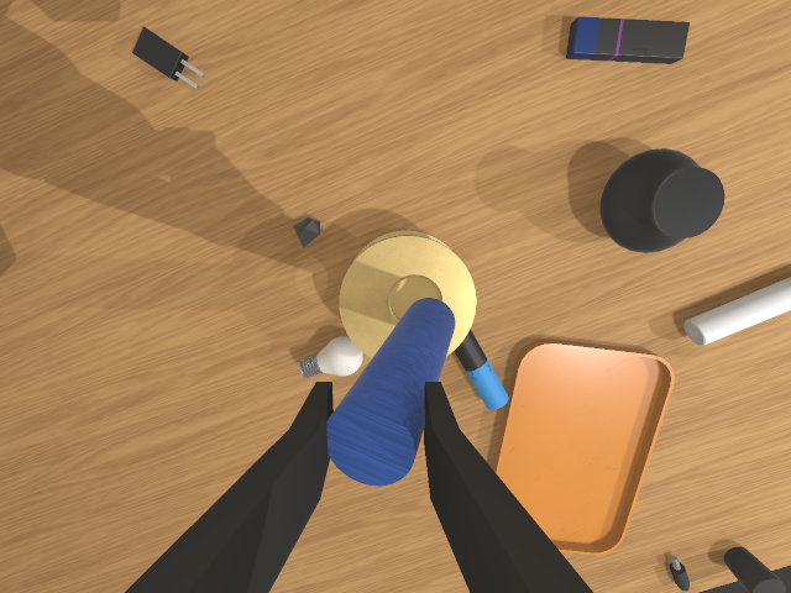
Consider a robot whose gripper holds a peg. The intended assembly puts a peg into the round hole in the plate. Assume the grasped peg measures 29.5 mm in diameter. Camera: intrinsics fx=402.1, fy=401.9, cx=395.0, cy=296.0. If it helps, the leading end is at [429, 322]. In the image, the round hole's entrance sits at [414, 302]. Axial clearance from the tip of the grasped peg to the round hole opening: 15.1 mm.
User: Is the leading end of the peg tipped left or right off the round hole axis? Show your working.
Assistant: Leading end at [429, 322]
50 mm back along its center line: [412, 357]
If it were straight, that would be at [438, 356]
The difference has a component of 26.4 px left
At about 2.18 px/mm, that's 26.4 / 2.18 = 12.1 mm
Its tail end leans asin(12.1 / 50) = 14° that way, so its leading end points right
Final answer: Right
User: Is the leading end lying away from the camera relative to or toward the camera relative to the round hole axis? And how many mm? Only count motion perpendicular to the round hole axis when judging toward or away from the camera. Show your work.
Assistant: Leading end at [429, 322], round hole at [414, 302]
Gap along the axis ≈ 15.1 mm
Pushed straight in, it lands at [427, 314]
Its miss has a component of 15.1 px away from the camera
Scale that way ≈ 1.57 px/mm
Offset = 15.1 / 1.57 = 9.6 mm
Final answer: Away, 9.6 mm
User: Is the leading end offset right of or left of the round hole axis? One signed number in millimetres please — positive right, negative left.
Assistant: 6.2
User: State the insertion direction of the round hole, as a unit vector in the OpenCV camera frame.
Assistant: [0.00, -0.25, 0.97]
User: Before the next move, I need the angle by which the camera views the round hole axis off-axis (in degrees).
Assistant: 15°
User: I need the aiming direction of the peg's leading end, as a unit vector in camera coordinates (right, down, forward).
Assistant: [0.24, -0.27, 0.93]
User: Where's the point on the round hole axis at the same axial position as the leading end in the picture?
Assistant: [415, 309]
